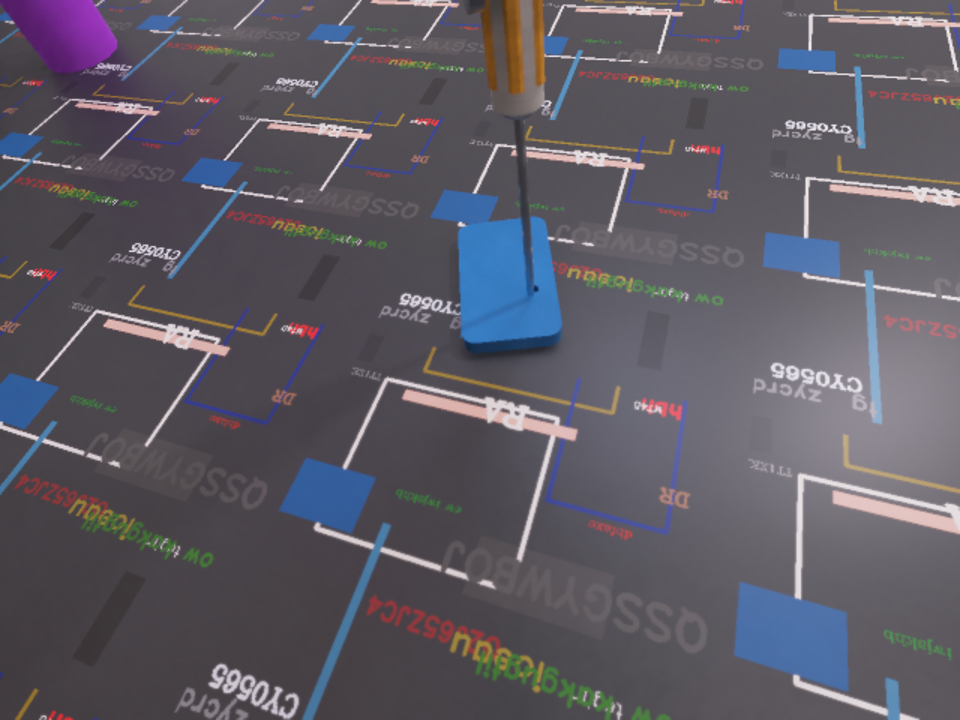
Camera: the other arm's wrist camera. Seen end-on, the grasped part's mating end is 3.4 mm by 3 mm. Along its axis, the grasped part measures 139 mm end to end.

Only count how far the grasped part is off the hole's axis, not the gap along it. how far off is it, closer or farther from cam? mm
closer, 4.4 mm
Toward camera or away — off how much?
4.4 mm toward the camera.
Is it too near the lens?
Yes
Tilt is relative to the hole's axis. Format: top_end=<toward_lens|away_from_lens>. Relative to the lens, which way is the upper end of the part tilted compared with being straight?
top_end=away_from_lens
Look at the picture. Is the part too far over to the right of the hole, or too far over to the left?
left
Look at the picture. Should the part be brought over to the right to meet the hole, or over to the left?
right
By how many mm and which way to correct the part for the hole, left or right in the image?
1.4 mm right
